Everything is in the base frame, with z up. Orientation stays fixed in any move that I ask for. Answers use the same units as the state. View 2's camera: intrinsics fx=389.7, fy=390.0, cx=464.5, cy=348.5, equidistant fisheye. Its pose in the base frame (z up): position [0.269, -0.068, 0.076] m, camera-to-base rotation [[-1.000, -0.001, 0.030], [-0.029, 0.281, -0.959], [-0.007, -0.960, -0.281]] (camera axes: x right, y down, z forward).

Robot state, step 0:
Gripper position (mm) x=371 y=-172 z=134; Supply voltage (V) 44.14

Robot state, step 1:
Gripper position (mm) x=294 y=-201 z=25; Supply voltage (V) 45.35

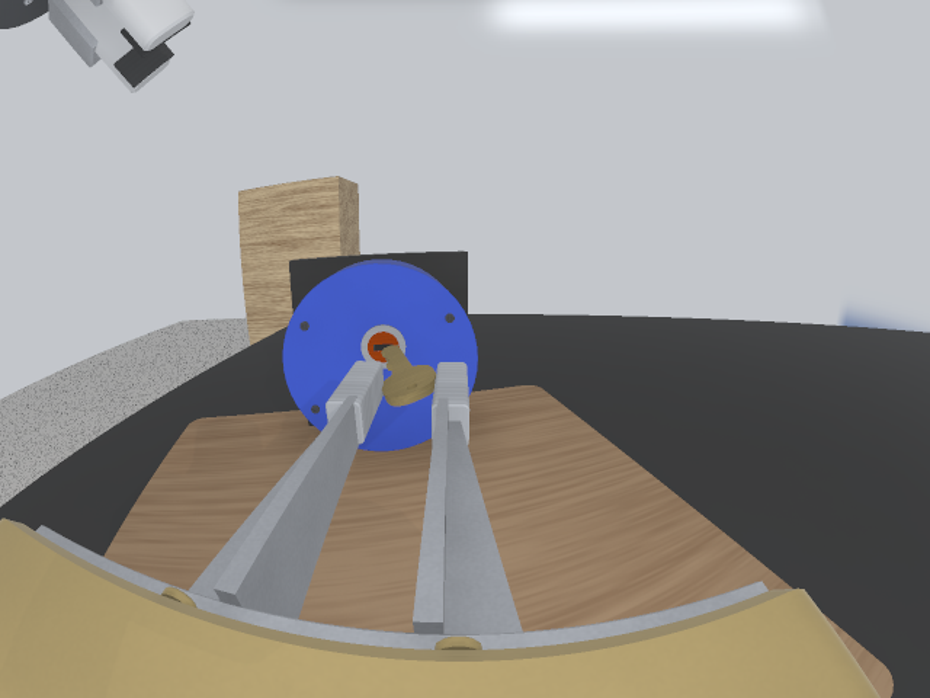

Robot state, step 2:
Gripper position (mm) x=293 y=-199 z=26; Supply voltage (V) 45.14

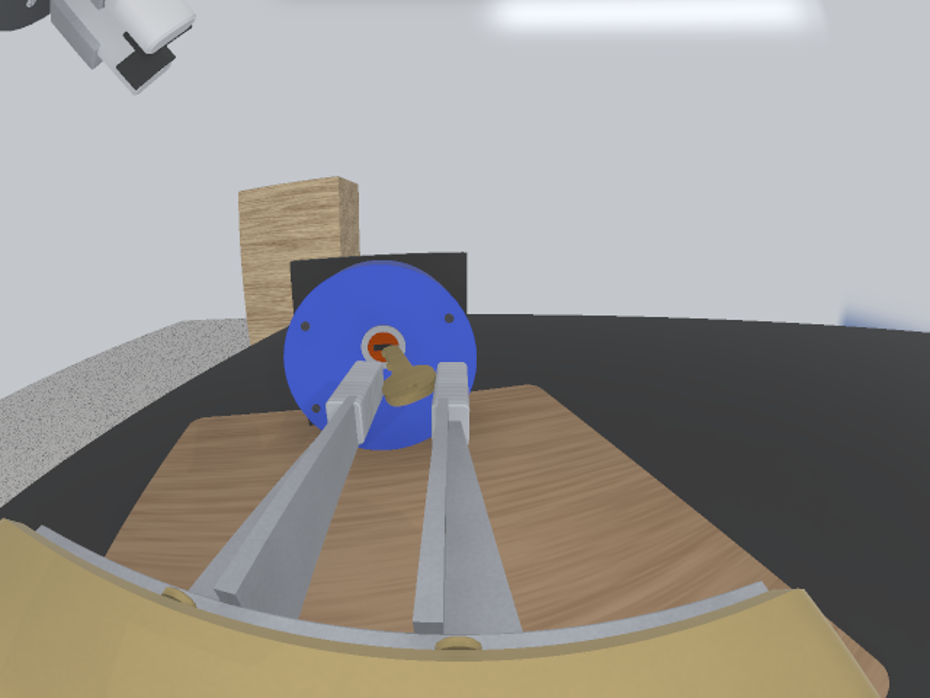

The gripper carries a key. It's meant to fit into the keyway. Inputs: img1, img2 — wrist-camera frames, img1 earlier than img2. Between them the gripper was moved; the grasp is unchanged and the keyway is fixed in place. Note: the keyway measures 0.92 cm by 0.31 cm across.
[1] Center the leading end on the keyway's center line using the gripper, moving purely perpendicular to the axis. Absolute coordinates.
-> x=295 y=-198 z=26
